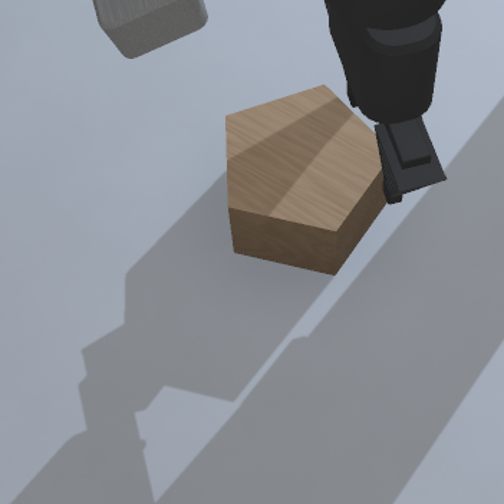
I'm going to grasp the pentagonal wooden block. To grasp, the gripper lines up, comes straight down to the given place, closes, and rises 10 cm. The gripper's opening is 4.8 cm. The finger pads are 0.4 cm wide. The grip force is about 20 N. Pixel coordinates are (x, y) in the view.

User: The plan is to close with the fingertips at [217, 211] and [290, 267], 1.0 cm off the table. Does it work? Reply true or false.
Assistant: false
